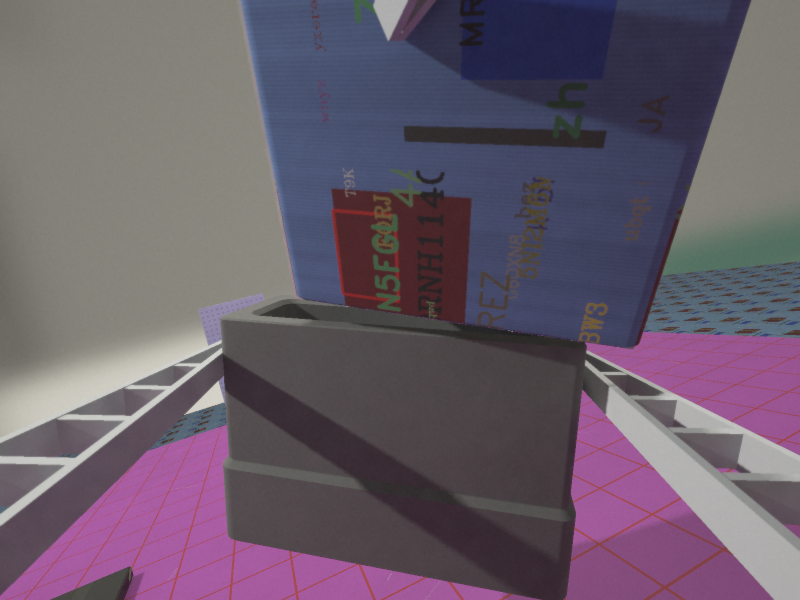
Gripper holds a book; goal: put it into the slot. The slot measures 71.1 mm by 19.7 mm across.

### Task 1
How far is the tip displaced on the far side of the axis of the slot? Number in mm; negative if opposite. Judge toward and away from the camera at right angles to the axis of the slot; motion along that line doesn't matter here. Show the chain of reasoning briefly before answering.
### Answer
Tip at (456, 300), slot at (401, 315)
Gap along the axis ≈ 6.7 mm
Pushed straight in, it lands at (454, 329)
Its miss has a component of 12.9 px nearer to the camera
Scale that way ≈ 1.04 px/mm
Offset = 12.9 / 1.04 = 12.4 mm
Final answer: -12.4

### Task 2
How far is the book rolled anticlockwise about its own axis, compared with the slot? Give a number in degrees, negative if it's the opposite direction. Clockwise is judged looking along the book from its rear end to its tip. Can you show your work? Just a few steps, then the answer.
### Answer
Across its tip, its midline runs from (314, 280) to (631, 323)
Matched to the slot, that would run from (307, 287) to (628, 314)
So it's rolled about 6° clockwise
Final answer: -6

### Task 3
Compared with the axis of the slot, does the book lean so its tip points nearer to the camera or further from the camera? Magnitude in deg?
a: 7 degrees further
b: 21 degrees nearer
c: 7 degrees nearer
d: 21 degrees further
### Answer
d

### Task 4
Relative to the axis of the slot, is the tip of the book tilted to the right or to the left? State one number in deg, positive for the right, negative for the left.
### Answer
2

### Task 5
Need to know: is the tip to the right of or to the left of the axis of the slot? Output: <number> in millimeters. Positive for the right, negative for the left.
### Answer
12.8

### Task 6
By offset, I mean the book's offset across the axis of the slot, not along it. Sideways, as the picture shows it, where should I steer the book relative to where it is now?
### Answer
Further left

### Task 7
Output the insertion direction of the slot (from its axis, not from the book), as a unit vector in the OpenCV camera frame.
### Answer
[-0.02, 0.98, 0.20]

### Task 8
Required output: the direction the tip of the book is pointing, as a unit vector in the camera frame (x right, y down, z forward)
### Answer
[0.04, 0.85, 0.53]

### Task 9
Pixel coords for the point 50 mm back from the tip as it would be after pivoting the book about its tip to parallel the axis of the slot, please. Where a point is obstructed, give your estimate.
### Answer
(468, 48)

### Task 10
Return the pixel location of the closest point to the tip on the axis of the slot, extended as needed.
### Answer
(401, 288)
